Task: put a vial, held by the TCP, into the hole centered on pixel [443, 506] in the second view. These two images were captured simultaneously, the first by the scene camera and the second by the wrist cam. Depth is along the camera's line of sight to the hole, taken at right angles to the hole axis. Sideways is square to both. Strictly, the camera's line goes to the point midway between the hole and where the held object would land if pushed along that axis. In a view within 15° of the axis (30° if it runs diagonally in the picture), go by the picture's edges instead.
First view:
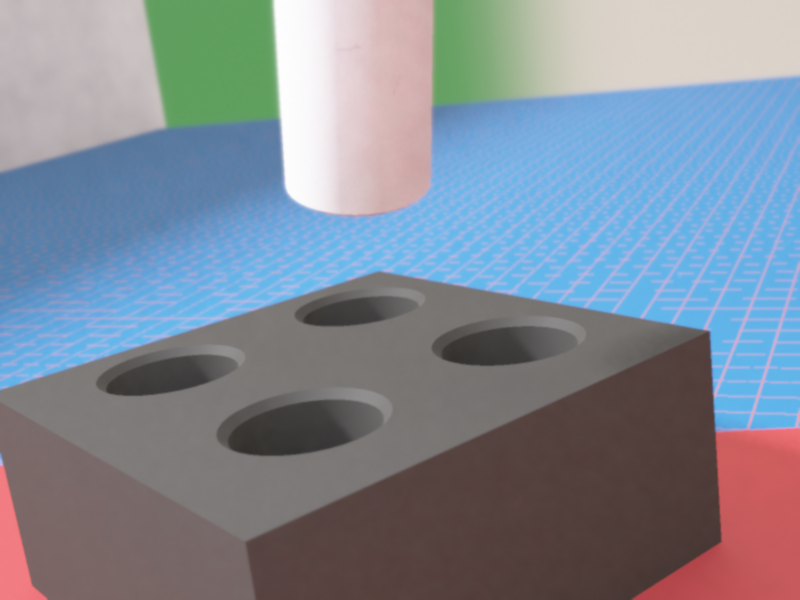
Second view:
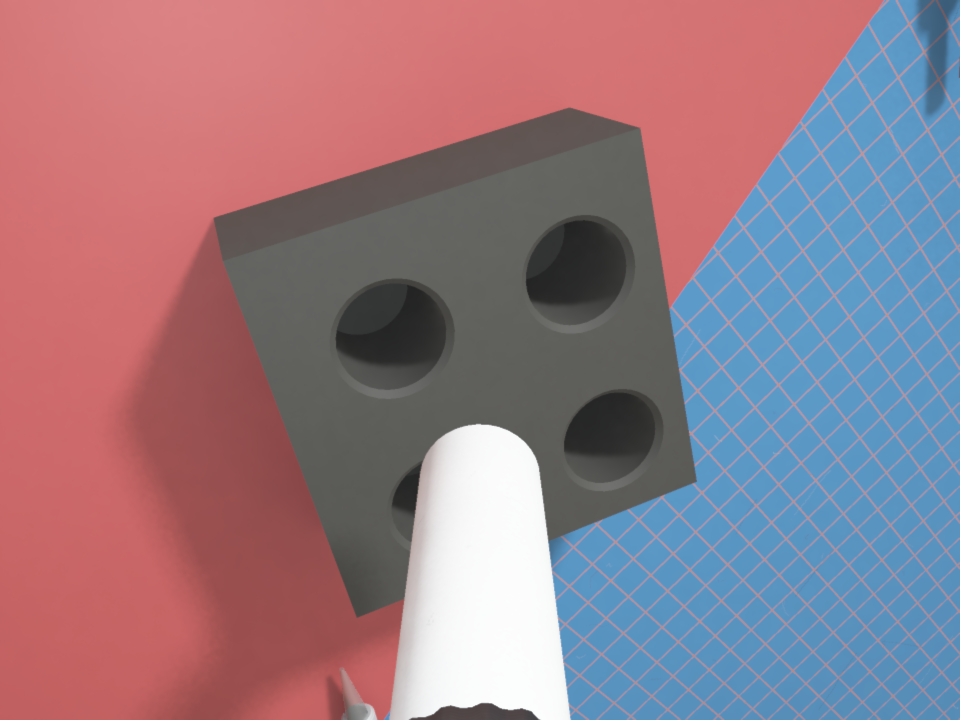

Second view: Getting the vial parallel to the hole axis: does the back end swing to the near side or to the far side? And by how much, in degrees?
Far side, 8°
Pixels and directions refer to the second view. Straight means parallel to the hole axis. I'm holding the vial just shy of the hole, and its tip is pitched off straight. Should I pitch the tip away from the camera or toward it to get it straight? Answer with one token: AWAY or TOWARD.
TOWARD
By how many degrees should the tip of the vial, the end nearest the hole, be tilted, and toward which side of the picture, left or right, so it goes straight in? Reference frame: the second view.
15° to the left
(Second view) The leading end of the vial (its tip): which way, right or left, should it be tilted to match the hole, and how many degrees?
Left, 15°
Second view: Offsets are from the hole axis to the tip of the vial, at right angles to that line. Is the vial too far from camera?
No
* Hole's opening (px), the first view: (508, 339)
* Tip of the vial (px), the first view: (358, 187)
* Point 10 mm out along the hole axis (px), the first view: (503, 290)
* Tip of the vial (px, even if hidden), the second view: (480, 476)
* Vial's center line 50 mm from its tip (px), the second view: (480, 619)
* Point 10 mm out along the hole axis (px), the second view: (454, 525)
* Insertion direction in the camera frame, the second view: [-0.30, -0.35, 0.89]
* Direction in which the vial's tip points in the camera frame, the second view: [0.00, -0.36, 0.93]
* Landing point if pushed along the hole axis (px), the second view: (436, 410)
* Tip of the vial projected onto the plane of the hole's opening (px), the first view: (384, 375)
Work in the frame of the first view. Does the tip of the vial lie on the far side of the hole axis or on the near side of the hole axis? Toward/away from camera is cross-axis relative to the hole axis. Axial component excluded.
Near side
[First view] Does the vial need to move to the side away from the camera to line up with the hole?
Yes
